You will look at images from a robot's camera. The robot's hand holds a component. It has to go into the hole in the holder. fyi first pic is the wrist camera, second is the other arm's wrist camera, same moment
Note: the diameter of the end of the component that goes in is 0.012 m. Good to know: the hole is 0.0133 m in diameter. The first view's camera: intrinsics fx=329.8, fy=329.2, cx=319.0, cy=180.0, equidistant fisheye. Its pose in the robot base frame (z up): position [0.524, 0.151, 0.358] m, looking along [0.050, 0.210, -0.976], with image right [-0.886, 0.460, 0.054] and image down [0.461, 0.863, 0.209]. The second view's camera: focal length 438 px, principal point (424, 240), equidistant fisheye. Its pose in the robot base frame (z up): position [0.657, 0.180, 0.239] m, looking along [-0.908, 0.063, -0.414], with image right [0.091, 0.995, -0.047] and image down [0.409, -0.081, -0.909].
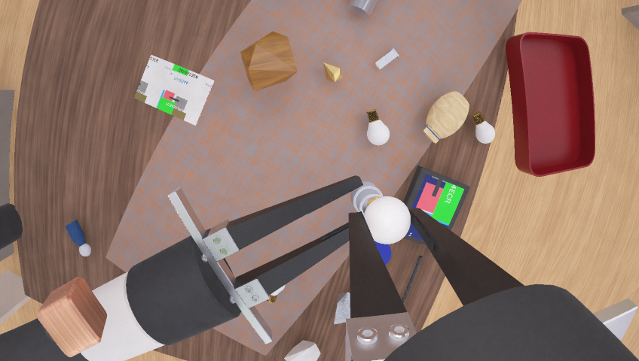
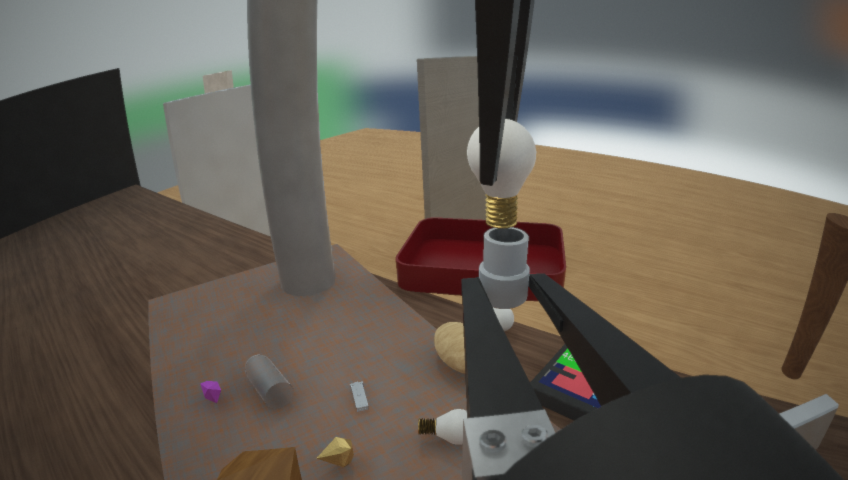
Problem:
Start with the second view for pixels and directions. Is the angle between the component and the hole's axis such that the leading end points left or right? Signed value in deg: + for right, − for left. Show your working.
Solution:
Leading end at (501, 222)
20 mm back along its center line: (501, 171)
If it were straight, that would be at (503, 170)
The difference has a component of 1.6 px left
At about 2.8 px/mm, that's 1.6 / 2.8 = 0.6 mm
Its rear end leans asin(0.6 / 20) = 2° that way, so its leading end points right
=> 2
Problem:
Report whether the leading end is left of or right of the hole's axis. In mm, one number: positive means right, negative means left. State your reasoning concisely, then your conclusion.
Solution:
Leading end at (501, 222), hole at (506, 235)
Gap along the axis ≈ 4.3 mm
Pushed straight in, it lands at (501, 233)
Its miss has a component of 5.5 px left
Scale that way ≈ 2.66 px/mm
Offset = 5.5 / 2.66 = 2.1 mm
=> -2.1
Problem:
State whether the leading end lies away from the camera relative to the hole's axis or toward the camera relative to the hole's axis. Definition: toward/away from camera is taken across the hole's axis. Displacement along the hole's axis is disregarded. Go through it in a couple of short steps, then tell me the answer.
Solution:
The second view: leading end at (501, 222), hole at (506, 235)
The first view: leading end at (376, 205), hole at (373, 207)
Let g be the gap along the axis, d the offset away from the second view's camera, and s the offset to the right in the second view
s ≈ -2.1 mm
In the second view it looks 4.4 mm out along the axis: 0.92 g + 0.4 d = 4.4
In the first view it looks 2.0 mm across the axis (right is positive): 0.91 d - 0.42 s = 2.0
Solving: g = 4.2 mm, d = 1.2 mm
=> away
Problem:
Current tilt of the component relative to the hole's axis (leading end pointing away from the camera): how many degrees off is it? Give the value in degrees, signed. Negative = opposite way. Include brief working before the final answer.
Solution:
If it were straight, the component would be seen about 68° from end-on
It's seen about 67° from end-on
Its rear end leans 68 - 67 = 1° toward the camera, so its leading end points away from the camera
=> 1
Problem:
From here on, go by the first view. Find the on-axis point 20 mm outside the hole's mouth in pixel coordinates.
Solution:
(381, 218)
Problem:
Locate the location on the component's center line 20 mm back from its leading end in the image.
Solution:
(384, 216)
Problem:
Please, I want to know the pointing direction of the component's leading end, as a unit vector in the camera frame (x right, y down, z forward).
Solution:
[-0.04, -0.20, 0.98]
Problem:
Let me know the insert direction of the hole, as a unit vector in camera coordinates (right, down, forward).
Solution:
[-0.06, -0.23, 0.97]
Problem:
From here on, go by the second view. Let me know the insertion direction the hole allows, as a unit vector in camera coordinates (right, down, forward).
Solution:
[0.03, 0.91, 0.41]
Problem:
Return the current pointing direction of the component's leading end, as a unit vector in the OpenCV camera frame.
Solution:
[0.06, 0.90, 0.42]
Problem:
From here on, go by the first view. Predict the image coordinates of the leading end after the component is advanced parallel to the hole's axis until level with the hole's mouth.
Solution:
(374, 203)
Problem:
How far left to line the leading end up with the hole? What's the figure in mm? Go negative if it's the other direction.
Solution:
0.8
